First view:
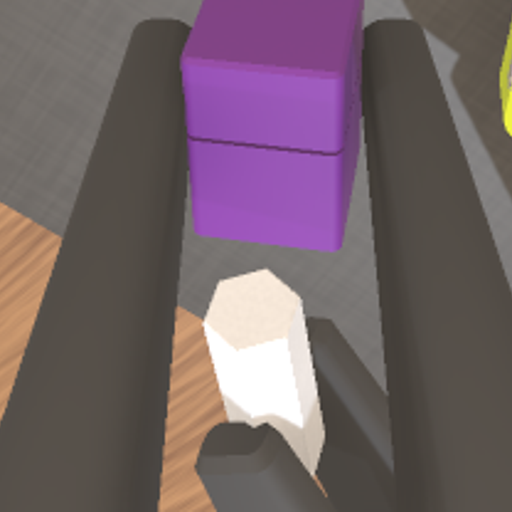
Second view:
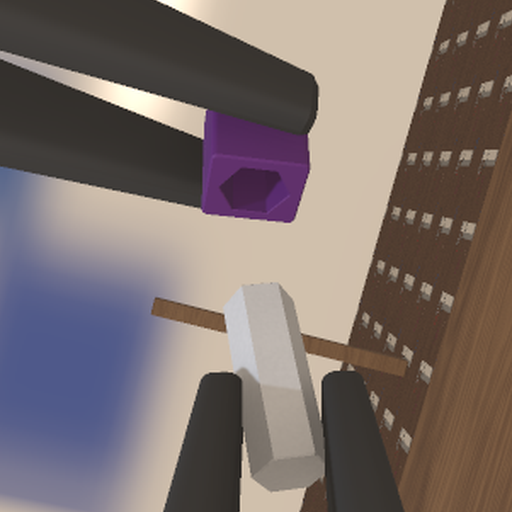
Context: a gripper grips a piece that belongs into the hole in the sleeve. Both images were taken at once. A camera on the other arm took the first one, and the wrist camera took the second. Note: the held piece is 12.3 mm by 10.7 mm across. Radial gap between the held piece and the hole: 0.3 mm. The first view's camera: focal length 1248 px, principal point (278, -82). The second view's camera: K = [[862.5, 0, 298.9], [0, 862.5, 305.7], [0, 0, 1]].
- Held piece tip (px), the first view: (251, 308)
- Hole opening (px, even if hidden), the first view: (280, 186)
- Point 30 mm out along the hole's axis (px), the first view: (284, 363)
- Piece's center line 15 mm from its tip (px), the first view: (266, 376)
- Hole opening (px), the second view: (254, 191)
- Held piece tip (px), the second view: (258, 302)
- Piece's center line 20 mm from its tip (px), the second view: (277, 399)
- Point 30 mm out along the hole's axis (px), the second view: (256, 327)
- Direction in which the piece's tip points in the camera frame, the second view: [-0.18, -0.78, 0.60]
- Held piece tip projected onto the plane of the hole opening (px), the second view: (256, 207)
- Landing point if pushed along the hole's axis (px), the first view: (245, 175)

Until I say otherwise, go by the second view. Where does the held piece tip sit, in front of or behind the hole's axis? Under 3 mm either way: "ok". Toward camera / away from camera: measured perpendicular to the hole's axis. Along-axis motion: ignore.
Behind

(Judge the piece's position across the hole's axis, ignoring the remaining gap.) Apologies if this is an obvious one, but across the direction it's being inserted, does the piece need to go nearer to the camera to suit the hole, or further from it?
nearer

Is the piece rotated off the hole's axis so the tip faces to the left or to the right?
Left

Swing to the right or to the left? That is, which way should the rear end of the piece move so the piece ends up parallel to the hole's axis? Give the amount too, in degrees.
8° left

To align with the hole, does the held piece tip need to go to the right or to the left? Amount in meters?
0.0003 m left

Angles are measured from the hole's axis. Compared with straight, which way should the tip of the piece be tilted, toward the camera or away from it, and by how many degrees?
Toward the camera, 3°

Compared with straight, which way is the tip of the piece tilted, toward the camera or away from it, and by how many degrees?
Away from the camera, 3°

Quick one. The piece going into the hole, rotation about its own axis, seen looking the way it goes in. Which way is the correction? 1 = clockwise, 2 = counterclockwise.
1

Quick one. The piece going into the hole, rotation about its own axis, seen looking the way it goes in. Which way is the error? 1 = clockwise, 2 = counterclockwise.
2
